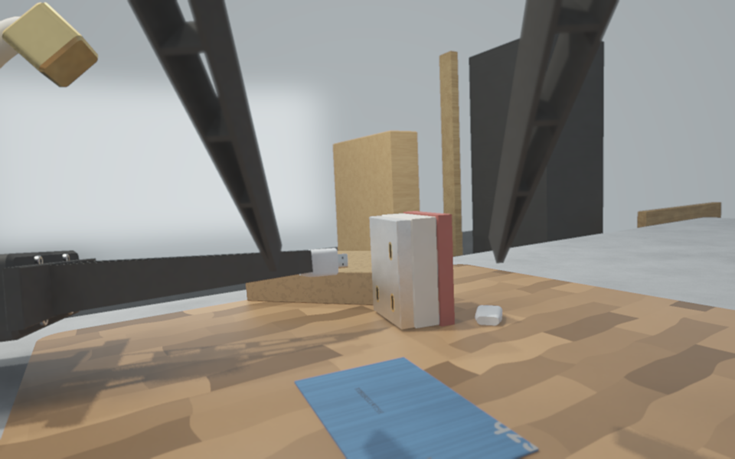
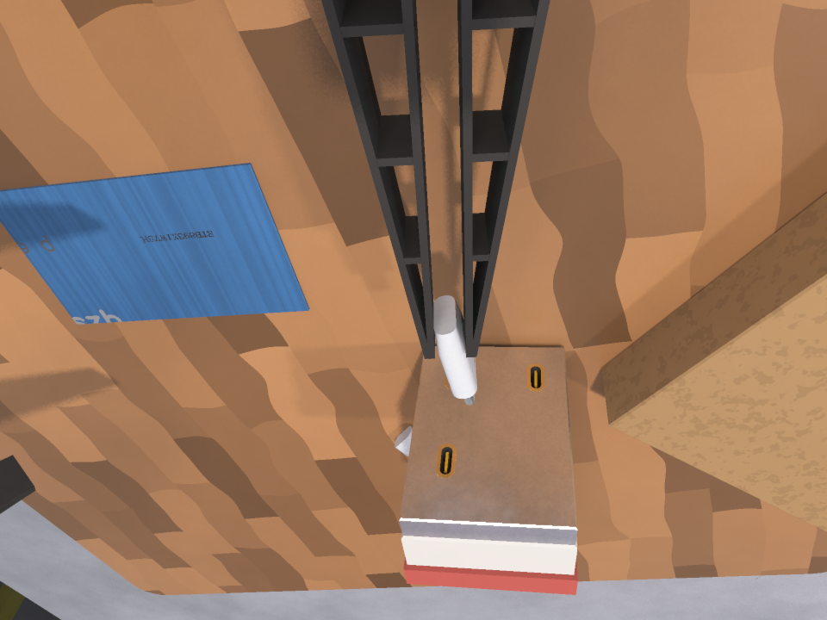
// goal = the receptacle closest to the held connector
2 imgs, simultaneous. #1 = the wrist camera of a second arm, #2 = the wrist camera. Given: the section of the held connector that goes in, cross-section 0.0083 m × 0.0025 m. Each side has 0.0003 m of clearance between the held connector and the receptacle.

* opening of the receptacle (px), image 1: [390, 251]
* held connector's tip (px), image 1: [347, 260]
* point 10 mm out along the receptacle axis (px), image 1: [374, 252]
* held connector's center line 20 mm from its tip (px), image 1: [314, 263]
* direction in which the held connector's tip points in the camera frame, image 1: [0.89, -0.04, 0.46]
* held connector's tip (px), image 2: [469, 392]
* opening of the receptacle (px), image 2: [446, 460]
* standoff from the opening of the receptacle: 24.4 mm
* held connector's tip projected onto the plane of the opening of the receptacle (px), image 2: [473, 448]
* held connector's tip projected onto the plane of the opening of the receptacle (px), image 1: [386, 256]
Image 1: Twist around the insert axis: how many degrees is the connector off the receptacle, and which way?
6.1°, counterclockwise
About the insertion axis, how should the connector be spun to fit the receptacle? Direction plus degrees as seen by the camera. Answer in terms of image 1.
CW 6.1°
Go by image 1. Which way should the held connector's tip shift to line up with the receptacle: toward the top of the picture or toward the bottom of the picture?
up
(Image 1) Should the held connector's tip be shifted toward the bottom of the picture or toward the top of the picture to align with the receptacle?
up
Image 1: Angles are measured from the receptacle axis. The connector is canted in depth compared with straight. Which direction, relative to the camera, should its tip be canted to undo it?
Toward the camera
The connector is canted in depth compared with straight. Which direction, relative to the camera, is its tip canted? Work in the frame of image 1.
Away from the camera
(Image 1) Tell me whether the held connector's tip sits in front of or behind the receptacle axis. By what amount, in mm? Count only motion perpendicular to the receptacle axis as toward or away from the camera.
behind, 7.9 mm
